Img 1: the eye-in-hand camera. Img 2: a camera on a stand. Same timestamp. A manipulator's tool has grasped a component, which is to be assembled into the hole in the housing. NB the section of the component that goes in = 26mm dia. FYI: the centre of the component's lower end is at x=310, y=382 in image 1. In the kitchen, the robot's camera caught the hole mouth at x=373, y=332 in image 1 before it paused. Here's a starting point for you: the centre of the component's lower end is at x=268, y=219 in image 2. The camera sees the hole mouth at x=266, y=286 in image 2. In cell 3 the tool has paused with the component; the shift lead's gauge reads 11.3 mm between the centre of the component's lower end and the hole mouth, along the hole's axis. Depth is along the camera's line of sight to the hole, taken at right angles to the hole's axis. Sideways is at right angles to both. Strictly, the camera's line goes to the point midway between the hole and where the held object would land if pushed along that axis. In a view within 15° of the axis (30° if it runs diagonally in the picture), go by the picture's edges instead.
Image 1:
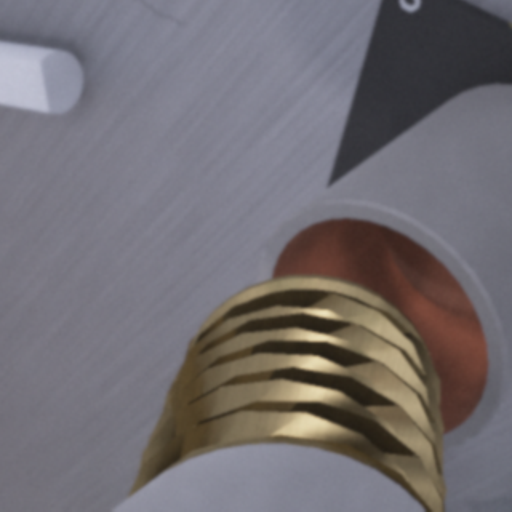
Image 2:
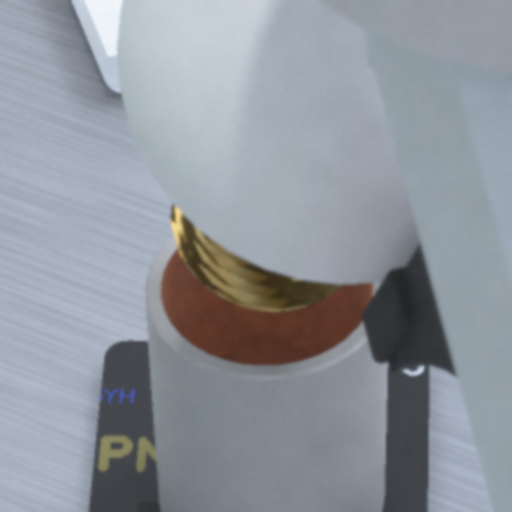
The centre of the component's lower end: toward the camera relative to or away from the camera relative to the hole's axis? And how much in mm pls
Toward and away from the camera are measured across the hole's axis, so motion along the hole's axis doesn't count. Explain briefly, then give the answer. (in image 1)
Image 1: leading end at x=310, y=382, hole at x=373, y=332
Image 2: leading end at x=268, y=219, hole at x=266, y=286
Let g be the gap along the axis, d the offset away from image 1's camera, and s the offset to the right in image 1
s ≈ -1.0 mm
In image 1 it looks 7.8 mm out along the axis: 0.7 g + 0.72 d = 7.8
In image 2 it looks 0.5 mm across the axis (right is positive): -0.93 d - 0.38 s = 0.5
Solving: g = 11.3 mm, d = -0.1 mm
=> toward, 0.1 mm

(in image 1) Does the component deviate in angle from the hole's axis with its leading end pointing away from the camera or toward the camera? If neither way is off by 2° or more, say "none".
away

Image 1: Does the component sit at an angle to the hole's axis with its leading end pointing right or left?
left
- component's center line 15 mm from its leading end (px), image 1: x=294, y=486
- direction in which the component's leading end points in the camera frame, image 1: [0.00, -0.33, 0.94]
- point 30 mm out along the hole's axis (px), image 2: x=262, y=113
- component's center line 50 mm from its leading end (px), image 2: x=338, y=72
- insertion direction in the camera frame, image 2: [0.05, 0.61, 0.79]
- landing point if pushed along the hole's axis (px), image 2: x=270, y=281
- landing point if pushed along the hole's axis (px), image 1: x=367, y=325

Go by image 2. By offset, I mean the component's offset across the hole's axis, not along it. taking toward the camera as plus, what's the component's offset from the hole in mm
-0.9 mm

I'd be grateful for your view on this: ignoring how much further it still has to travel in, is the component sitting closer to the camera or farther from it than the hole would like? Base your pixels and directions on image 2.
farther
